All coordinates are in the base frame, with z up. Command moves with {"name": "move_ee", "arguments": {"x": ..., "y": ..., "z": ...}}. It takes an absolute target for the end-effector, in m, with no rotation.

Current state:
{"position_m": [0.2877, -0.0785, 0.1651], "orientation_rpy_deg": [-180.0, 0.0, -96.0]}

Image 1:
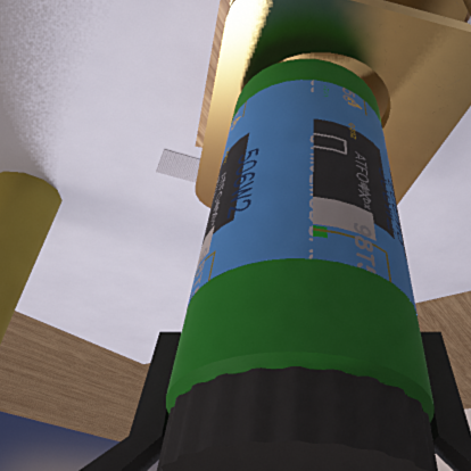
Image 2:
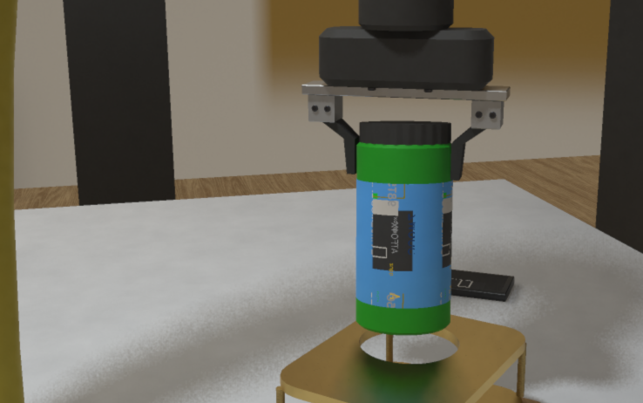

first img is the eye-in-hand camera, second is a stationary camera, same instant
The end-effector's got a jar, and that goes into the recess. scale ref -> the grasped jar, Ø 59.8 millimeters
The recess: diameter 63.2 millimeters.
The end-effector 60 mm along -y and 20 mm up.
{"name": "move_ee", "arguments": {"x": 0.2877, "y": -0.1385, "z": 0.1851}}
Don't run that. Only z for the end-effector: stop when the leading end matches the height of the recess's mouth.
{"name": "move_ee", "arguments": {"x": 0.2877, "y": -0.0785, "z": 0.1550}}
